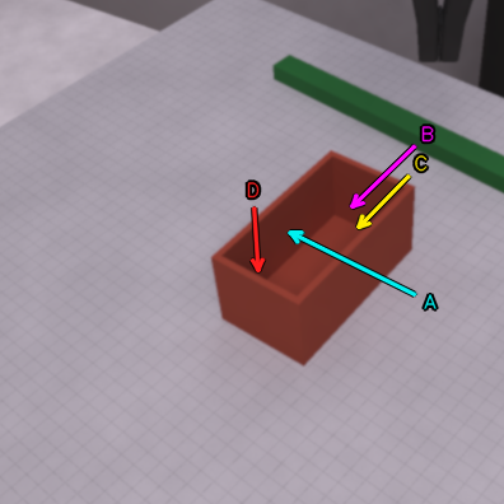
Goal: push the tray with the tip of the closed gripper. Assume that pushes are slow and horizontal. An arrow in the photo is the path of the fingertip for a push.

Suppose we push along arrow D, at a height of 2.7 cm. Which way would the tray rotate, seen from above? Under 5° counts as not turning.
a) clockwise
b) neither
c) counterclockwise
c
